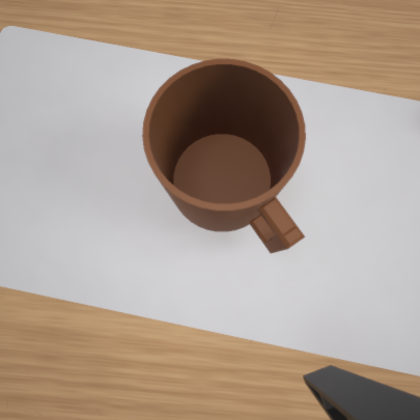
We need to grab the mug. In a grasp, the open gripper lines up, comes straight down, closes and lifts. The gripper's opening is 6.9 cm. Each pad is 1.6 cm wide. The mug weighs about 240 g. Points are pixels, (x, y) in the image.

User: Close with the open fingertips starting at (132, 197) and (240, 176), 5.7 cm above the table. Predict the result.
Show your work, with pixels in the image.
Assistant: Way in: clear.
The fingers overlap it by 2.9 cm from their tips.
Width at the pads: 1.2 cm
Once gripped, the pads press on it head-on.
Weight: about 240 g
Center of mass: (227, 171), 4.2 cm horizontally from the middle of where it's gripped
The pads can hold that.
Answer: It's held firmly, and lifts cleanly.
